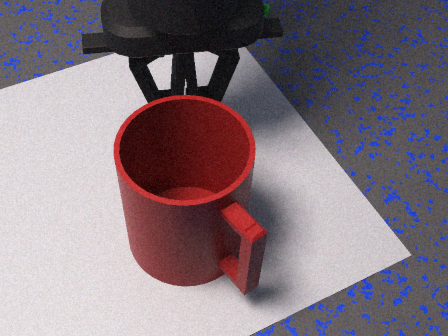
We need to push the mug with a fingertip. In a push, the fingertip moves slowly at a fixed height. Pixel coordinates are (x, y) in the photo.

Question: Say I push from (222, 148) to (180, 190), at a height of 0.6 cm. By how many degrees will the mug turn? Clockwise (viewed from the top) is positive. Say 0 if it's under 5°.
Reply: -20
